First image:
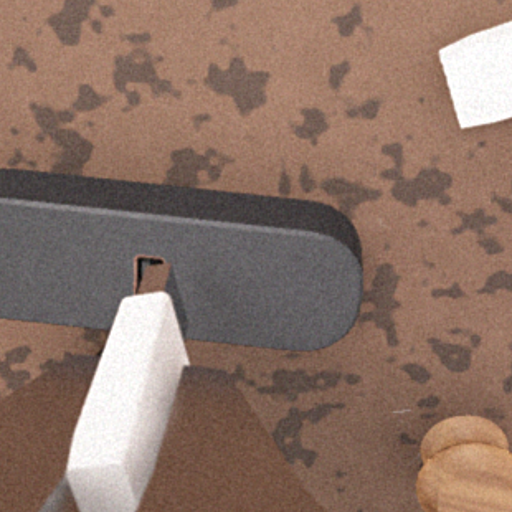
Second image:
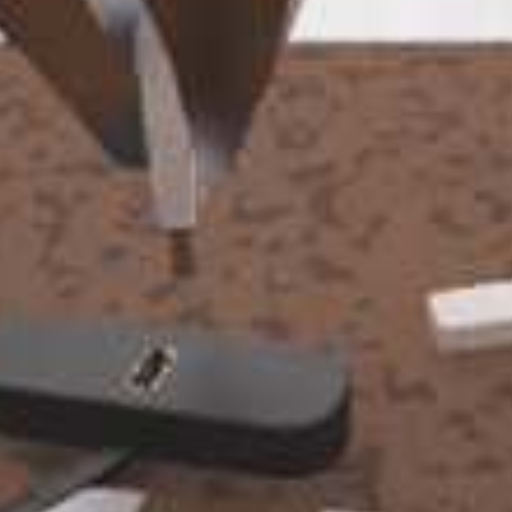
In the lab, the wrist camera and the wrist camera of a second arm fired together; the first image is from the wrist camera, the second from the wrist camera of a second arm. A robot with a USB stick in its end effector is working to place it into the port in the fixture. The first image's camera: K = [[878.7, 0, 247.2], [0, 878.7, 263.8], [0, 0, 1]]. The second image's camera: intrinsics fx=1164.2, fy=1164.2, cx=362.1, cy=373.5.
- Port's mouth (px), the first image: (149, 285)
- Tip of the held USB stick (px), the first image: (167, 294)
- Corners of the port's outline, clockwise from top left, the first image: (136, 256), (163, 259), (161, 314), (135, 311)
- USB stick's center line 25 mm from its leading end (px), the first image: (143, 383)
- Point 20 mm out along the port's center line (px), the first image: (129, 344)
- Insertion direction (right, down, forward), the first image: [0.07, -0.49, 0.87]
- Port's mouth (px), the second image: (151, 368)
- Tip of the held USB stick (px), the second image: (187, 262)
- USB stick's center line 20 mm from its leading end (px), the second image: (176, 174)
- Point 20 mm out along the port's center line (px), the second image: (137, 288)
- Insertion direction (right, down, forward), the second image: [0.02, 0.78, 0.62]
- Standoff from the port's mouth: 20 mm
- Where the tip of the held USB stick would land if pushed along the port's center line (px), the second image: (198, 341)
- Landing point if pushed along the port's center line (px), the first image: (183, 239)

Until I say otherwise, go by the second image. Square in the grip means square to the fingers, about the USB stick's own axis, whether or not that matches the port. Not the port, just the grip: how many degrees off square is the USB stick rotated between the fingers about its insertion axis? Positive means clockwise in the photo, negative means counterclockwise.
-16°

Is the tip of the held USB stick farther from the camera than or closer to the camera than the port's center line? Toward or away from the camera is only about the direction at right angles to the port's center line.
Farther

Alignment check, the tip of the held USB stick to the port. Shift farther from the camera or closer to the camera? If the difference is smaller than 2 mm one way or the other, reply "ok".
Closer

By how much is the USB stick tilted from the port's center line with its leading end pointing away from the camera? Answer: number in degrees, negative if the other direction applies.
-1

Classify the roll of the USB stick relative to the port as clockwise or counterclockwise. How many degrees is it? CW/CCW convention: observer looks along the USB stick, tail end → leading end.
17 deg counterclockwise

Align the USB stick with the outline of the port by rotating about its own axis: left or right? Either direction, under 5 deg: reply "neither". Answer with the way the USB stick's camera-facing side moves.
Left

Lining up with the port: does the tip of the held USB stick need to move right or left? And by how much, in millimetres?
10 mm left

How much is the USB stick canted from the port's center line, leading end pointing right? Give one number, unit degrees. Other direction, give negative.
-1

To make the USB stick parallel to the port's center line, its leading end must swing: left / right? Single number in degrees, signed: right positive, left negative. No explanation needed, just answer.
+1
